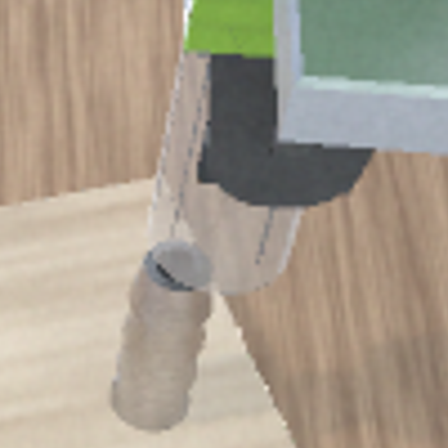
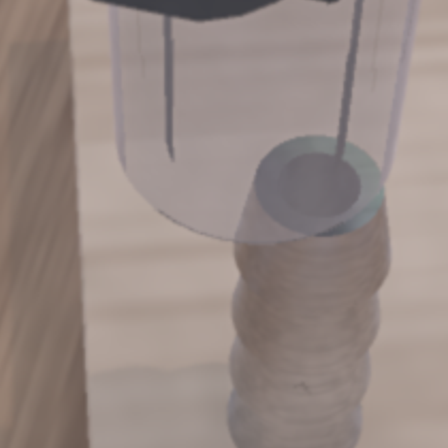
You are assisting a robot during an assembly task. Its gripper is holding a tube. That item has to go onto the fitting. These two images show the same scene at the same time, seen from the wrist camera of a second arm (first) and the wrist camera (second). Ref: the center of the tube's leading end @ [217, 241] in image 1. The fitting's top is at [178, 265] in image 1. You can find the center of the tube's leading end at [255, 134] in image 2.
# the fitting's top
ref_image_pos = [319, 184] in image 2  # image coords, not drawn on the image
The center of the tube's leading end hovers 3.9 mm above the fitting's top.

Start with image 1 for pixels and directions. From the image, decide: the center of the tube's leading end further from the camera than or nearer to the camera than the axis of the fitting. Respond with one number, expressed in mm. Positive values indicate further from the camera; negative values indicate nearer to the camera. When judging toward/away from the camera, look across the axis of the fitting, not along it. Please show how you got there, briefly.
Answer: Image 1: lower end at [217, 241], fitting at [178, 265]
Image 2: lower end at [255, 134], fitting at [319, 184]
Let g be the gap along the axis, d the offset away from image 1's camera, and s the offset to the right in image 1
s ≈ 3.5 mm
In image 1 it looks 3.5 mm out along the axis: 0.64 g + 0.77 d - 0.01 s = 3.5
In image 2 it looks 2.3 mm out along the axis: 0.63 g - 0.74 d + 0.23 s = 2.3
Solving: g = 3.9 mm, d = 1.3 mm
Answer: 1.3

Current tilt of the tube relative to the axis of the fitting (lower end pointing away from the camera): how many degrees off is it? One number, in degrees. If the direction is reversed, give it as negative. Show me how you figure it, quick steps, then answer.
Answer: If it were straight, the tube would be seen about 41° from end-on
It's seen about 41° from end-on
Its top leans 41 - 41 = 0°
Answer: 0
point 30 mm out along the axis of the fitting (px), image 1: [219, 74]
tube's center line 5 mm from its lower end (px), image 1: [224, 211]
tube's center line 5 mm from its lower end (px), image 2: [259, 70]
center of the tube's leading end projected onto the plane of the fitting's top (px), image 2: [253, 179]
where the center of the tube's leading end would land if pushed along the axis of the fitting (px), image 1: [212, 264]
